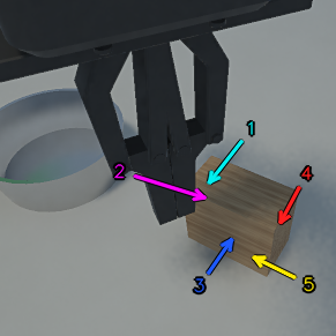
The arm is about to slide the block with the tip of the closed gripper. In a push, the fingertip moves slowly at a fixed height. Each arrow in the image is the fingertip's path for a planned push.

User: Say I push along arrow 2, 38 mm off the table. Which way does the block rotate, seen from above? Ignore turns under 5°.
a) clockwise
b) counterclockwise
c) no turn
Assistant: c
